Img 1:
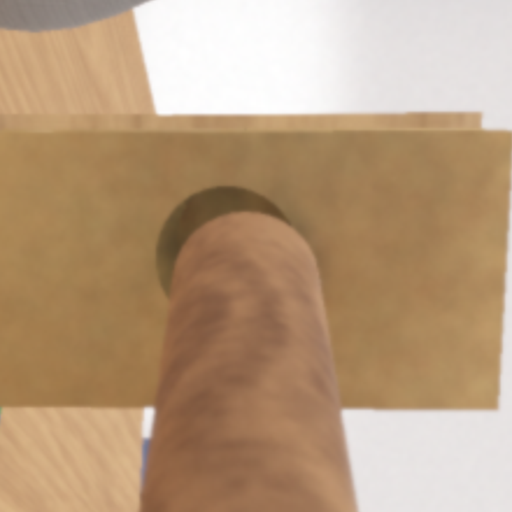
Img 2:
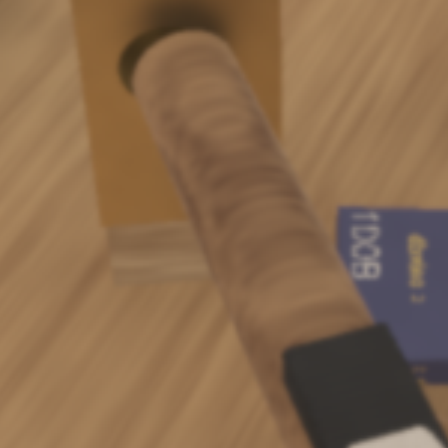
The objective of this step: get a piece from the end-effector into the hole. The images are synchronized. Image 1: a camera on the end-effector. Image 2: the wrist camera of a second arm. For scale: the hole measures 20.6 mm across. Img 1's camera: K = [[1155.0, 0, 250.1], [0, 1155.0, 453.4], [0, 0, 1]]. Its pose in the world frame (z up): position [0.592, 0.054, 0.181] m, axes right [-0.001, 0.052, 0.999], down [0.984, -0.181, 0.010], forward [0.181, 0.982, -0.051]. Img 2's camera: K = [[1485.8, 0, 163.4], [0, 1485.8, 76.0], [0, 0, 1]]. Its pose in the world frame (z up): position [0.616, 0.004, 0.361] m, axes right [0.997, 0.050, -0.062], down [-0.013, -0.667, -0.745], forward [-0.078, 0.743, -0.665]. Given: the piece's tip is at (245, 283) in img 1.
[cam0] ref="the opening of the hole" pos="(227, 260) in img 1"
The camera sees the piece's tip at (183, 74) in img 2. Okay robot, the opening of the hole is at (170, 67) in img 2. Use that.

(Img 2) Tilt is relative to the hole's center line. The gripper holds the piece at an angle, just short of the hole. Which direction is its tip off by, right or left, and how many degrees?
Left, 13 degrees
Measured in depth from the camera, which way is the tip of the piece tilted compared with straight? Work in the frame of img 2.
Away from the camera
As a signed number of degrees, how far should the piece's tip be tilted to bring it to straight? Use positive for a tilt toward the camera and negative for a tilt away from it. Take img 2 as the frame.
+3°
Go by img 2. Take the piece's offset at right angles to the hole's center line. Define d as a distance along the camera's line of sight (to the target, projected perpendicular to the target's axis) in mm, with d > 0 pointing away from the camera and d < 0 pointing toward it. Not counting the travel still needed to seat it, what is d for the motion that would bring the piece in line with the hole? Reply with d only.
3
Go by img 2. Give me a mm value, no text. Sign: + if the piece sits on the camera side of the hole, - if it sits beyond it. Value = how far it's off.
3
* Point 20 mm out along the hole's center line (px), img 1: (215, 278)
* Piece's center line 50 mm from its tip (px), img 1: (248, 461)
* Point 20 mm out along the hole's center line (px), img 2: (176, 138)
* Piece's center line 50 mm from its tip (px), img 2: (267, 251)
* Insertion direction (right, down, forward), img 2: [-0.05, -0.66, 0.75]
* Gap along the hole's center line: 6 mm
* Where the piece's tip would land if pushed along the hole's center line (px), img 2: (182, 54)
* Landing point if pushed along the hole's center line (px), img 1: (248, 277)
